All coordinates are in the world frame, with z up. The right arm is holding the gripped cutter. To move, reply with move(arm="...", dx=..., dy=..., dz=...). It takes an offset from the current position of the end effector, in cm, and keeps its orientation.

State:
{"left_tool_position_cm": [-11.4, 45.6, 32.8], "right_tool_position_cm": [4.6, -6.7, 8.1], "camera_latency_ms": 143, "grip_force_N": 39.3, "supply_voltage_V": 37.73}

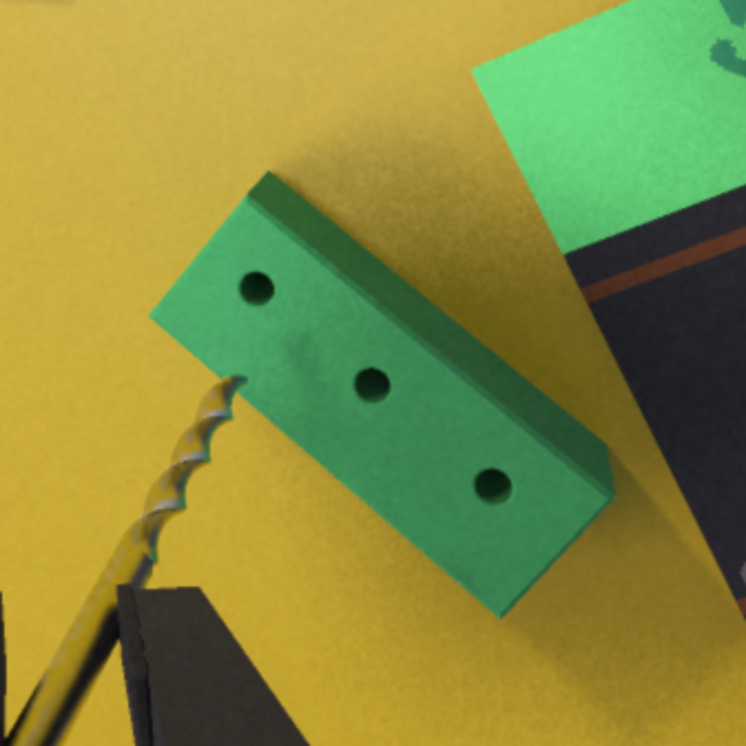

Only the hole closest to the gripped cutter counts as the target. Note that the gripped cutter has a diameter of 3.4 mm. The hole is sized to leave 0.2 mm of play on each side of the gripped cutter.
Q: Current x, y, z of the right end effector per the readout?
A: [4.6, -6.7, 8.1]

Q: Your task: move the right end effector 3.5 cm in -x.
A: move(arm="right", dx=-3.5, dy=0.0, dz=0.0)
